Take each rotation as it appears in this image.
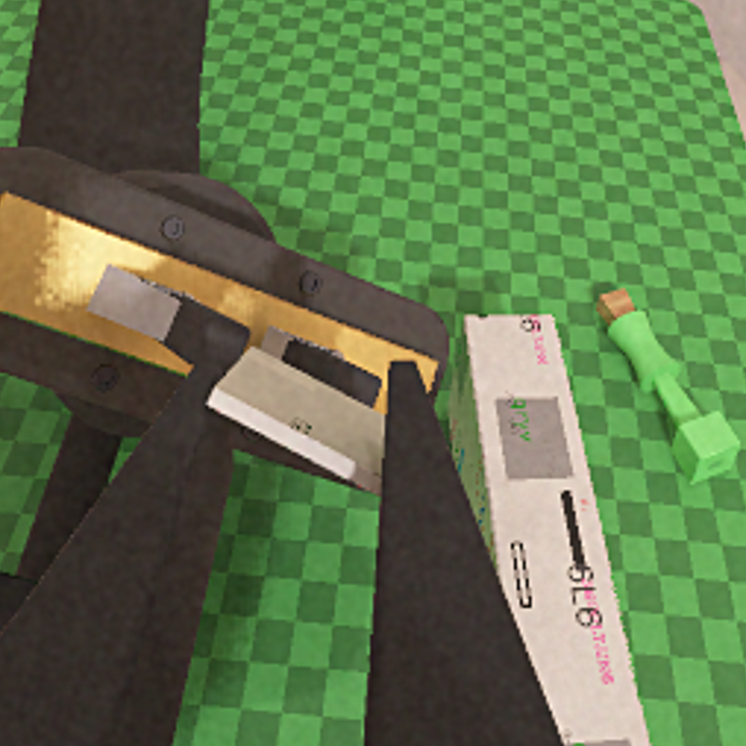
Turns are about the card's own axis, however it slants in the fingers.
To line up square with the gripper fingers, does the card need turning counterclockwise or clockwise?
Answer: counterclockwise
